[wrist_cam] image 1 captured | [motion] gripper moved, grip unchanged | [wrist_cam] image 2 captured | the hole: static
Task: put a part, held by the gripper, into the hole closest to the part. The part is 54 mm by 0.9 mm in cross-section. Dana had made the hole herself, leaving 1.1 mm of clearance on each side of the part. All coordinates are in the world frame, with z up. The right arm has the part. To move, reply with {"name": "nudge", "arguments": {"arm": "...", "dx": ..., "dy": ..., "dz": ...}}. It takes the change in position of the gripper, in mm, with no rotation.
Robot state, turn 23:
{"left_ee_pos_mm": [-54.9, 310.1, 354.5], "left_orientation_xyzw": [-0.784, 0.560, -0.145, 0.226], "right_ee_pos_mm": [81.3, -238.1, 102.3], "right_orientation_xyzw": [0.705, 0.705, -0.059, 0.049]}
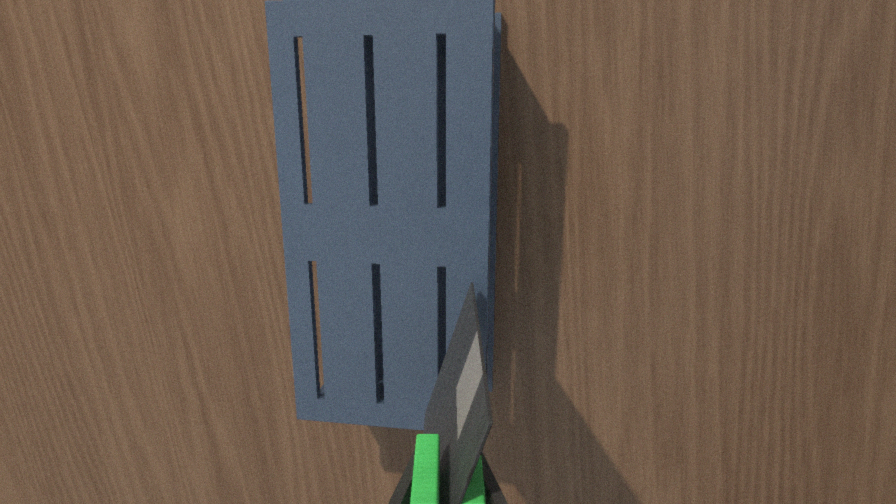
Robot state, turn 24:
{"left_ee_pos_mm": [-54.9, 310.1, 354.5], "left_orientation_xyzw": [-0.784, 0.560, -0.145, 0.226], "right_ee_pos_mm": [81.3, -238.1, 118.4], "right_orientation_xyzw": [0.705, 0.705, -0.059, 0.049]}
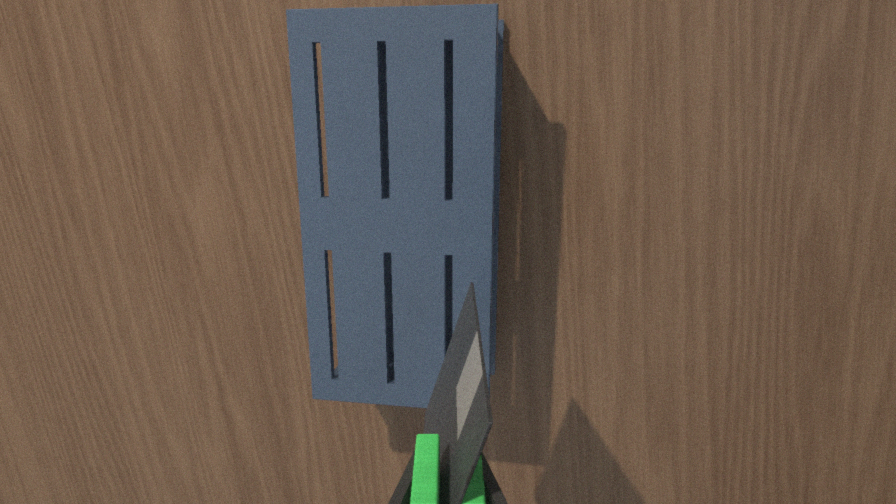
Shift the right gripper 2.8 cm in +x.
{"name": "nudge", "arguments": {"arm": "right", "dx": 28.0, "dy": 0.0, "dz": 0.0}}
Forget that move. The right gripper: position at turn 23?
[81.3, -238.1, 102.3]
